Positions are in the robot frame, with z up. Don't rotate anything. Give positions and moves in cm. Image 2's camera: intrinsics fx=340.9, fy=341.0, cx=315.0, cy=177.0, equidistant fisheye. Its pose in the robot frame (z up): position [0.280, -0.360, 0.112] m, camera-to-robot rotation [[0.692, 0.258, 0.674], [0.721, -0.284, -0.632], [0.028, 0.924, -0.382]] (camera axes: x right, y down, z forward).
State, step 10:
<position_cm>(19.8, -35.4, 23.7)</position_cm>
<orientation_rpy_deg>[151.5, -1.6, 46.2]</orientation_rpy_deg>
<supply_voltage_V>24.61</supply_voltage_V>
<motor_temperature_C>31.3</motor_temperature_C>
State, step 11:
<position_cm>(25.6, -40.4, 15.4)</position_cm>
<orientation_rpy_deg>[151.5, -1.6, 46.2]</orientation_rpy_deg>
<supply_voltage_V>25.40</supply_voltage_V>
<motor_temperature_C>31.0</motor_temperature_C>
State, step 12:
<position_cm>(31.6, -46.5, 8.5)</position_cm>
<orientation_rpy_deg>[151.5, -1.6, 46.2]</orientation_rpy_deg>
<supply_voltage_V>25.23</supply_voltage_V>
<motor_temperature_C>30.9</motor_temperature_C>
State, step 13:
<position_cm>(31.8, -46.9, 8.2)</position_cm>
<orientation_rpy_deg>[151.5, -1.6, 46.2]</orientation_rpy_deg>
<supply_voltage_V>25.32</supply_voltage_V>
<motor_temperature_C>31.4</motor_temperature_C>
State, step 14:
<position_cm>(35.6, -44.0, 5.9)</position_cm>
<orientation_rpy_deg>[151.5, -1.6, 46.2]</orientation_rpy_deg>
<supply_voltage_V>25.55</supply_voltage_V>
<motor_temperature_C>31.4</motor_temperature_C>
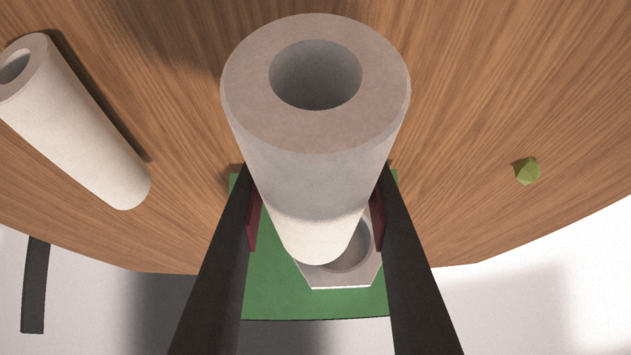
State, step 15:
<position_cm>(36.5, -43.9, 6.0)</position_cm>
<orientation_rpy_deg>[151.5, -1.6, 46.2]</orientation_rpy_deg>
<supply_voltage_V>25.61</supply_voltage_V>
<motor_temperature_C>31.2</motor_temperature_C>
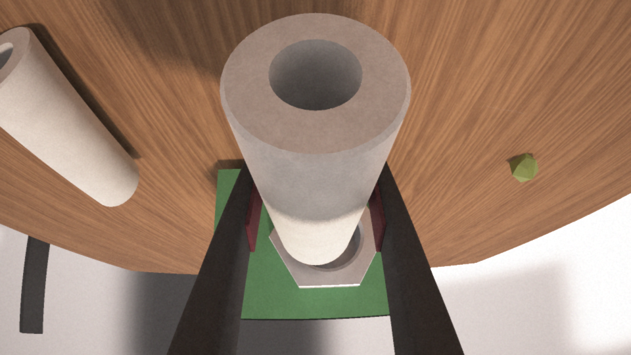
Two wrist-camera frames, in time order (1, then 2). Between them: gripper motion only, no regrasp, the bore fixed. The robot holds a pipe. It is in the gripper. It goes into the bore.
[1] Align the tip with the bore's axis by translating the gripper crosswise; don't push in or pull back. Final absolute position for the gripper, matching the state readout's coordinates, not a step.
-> (37.0, -43.4, 6.0)

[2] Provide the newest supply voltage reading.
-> 25.61 V
